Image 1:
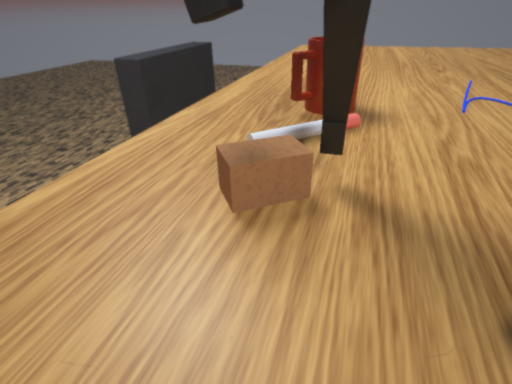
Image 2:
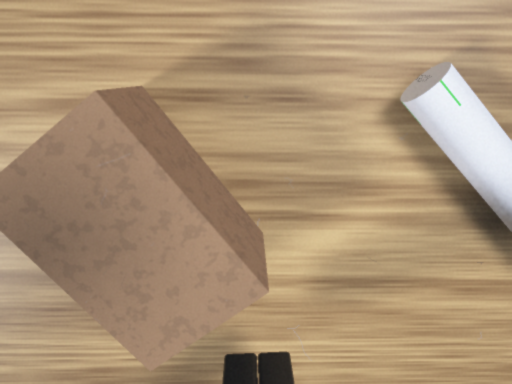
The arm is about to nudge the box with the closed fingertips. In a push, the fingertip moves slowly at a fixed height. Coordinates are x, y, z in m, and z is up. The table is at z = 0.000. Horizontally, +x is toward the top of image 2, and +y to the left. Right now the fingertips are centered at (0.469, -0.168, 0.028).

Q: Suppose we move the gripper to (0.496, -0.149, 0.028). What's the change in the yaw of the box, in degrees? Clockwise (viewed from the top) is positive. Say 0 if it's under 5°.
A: 0

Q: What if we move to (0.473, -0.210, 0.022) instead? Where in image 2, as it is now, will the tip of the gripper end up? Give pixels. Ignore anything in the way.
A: (389, 348)

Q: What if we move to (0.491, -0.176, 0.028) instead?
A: (288, 314)
